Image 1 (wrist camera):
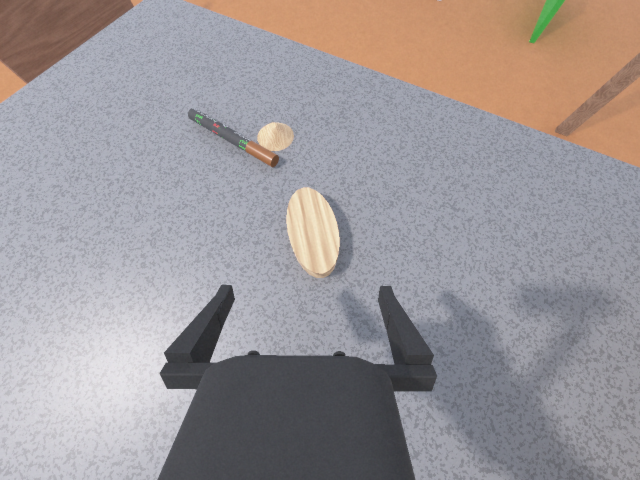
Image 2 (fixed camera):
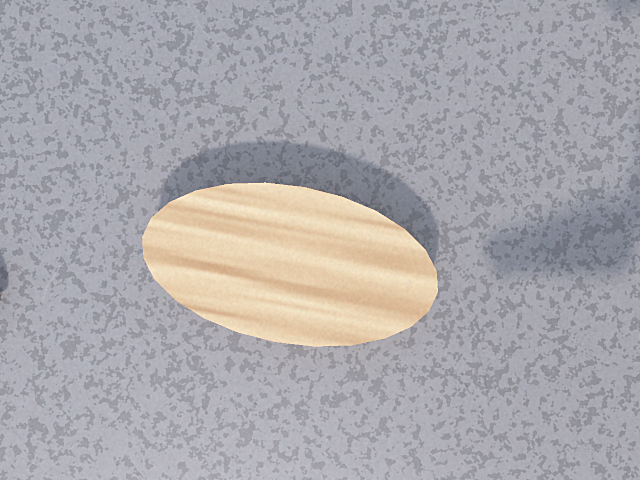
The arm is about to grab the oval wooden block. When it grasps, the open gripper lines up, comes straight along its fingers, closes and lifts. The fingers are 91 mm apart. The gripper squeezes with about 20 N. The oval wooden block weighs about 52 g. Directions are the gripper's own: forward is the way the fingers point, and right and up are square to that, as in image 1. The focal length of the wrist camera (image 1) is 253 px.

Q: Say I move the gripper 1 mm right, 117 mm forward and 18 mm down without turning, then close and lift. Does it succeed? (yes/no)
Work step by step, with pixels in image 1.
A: Open fingertips: (271, 233) and (356, 233)
Their height above the table: 14 mm
Way in: clear.
The fingers overlap it by 17 mm from their tips.
Width at the pads: 53 mm
Once gripped, the pads press on it about 5° from head-on.
Weight: about 52 g
Center of mass: (312, 231)
The pads can hold that.
Answer: yes
